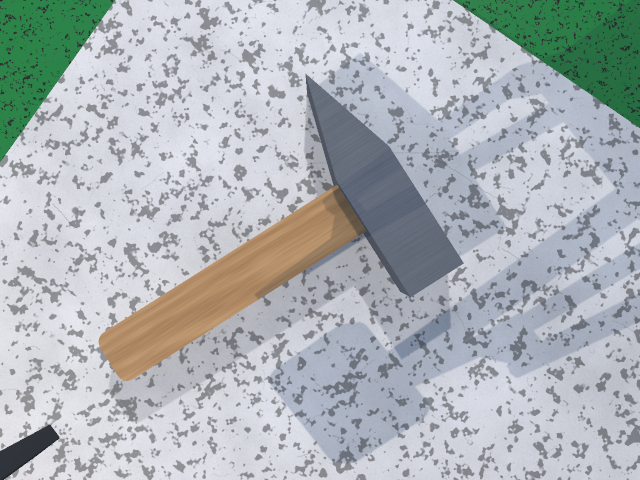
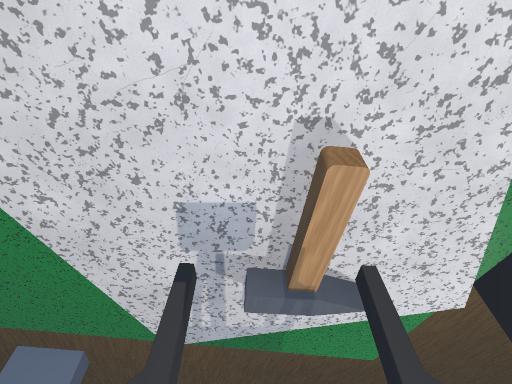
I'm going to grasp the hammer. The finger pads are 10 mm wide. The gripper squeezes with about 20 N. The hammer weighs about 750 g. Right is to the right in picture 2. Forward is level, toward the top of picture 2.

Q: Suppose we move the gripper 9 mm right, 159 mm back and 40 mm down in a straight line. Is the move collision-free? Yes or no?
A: Yes
